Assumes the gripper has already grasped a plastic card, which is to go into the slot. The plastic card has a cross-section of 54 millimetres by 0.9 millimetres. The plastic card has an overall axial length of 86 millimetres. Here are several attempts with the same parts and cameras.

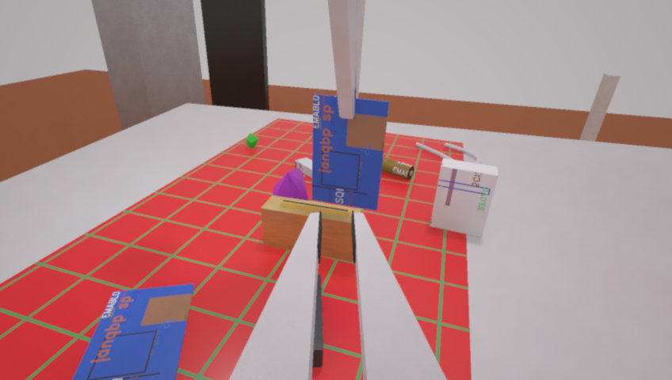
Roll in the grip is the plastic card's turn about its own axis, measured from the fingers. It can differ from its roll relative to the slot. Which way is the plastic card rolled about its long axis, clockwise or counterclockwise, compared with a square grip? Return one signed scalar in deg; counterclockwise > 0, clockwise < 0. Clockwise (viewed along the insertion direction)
4
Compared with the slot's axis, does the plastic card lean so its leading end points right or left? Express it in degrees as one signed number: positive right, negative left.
0
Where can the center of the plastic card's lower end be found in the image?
(343, 205)
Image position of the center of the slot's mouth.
(314, 205)
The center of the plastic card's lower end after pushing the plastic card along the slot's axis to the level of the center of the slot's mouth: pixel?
(343, 209)

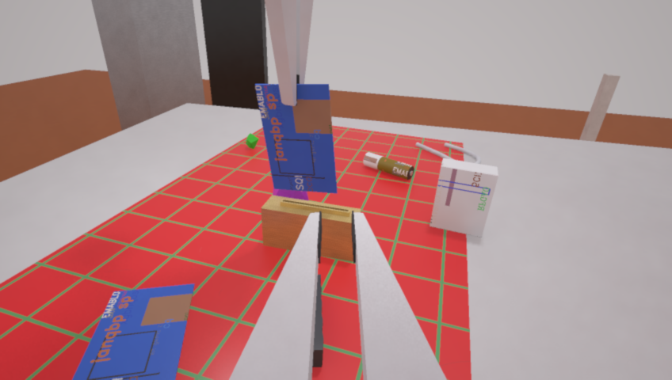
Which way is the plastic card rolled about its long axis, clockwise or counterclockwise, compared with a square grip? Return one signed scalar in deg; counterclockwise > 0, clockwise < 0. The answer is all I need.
10
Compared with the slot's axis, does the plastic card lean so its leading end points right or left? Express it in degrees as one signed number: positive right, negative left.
7
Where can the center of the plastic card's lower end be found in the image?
(305, 191)
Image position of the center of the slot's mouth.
(314, 205)
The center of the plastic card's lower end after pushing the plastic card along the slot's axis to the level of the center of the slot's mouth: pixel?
(304, 204)

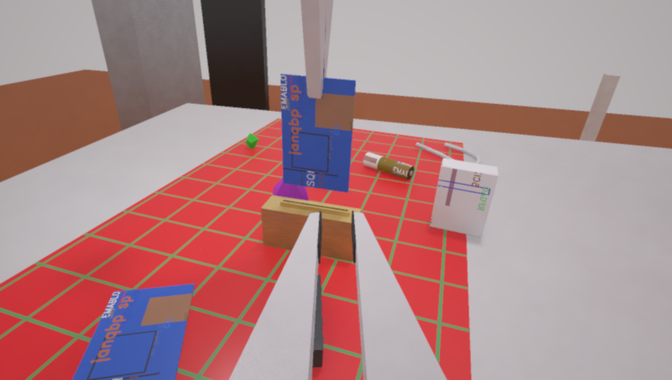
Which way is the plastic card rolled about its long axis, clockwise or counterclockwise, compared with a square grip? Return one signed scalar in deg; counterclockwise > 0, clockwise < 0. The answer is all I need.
0
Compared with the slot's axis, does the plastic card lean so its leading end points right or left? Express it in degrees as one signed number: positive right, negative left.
0
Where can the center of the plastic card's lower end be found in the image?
(315, 187)
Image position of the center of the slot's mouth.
(314, 205)
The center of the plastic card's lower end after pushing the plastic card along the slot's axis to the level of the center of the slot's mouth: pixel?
(314, 205)

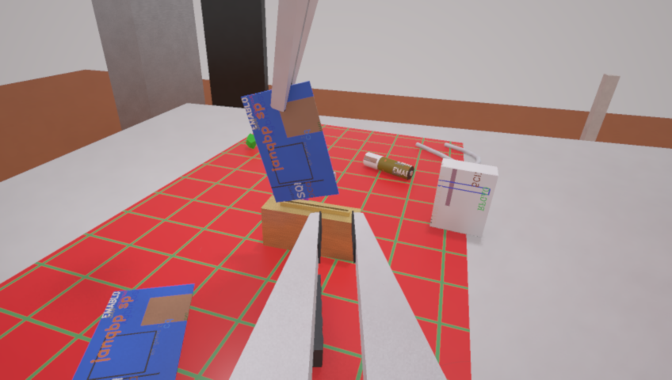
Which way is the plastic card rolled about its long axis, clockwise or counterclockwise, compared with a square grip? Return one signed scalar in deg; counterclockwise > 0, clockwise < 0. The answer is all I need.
1
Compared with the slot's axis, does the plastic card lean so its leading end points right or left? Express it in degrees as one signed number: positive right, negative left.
16
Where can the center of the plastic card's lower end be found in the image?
(306, 198)
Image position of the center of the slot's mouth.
(314, 205)
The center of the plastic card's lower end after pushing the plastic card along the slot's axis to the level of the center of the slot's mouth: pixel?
(306, 209)

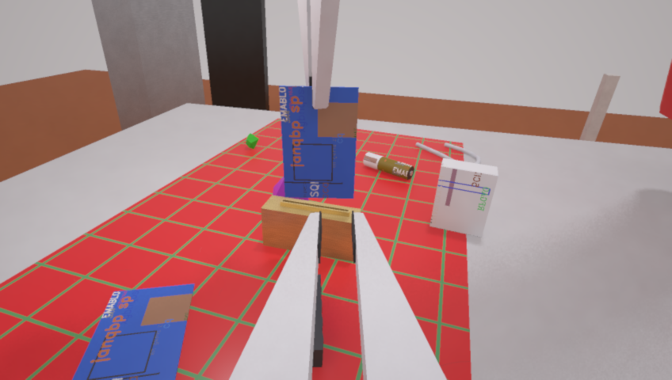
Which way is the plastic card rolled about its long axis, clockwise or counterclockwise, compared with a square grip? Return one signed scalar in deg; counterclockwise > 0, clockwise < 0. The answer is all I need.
-25
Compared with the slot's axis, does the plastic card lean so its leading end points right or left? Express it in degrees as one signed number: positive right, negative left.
2
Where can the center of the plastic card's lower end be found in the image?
(319, 197)
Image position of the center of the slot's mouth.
(314, 205)
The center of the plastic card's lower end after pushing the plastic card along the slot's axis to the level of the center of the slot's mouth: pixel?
(319, 210)

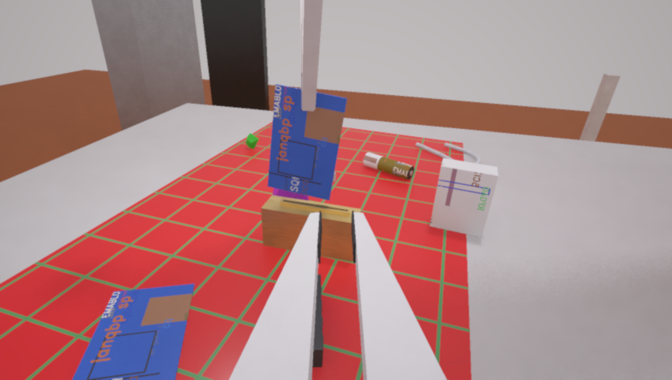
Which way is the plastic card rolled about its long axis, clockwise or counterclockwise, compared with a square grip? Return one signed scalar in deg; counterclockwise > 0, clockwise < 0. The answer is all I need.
-18
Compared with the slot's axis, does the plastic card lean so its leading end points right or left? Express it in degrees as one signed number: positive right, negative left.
-6
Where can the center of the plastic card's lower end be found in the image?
(298, 193)
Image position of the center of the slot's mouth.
(314, 205)
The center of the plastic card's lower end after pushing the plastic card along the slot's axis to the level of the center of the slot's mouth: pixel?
(298, 198)

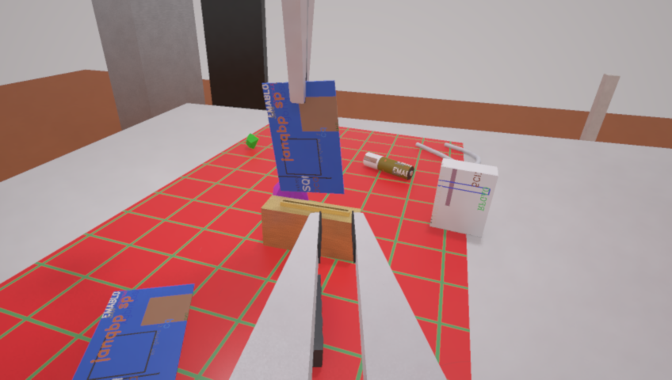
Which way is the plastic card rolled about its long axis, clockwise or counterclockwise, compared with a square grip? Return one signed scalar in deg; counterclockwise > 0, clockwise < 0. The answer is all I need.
-6
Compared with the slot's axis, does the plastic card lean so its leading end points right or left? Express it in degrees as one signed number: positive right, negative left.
7
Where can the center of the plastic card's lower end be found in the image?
(311, 192)
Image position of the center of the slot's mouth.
(314, 205)
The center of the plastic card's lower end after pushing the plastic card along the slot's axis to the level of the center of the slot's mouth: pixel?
(311, 206)

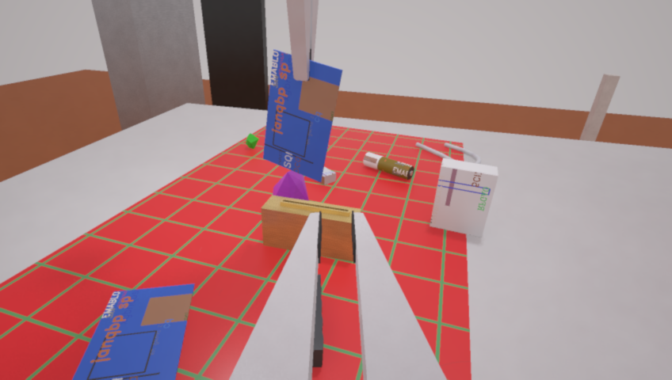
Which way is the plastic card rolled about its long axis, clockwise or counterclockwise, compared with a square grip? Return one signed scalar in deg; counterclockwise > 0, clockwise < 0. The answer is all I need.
-12
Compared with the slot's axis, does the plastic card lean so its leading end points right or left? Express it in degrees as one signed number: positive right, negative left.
-8
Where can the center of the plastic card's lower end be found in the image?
(291, 170)
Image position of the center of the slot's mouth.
(314, 205)
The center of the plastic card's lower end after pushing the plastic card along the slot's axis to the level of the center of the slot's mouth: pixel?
(291, 201)
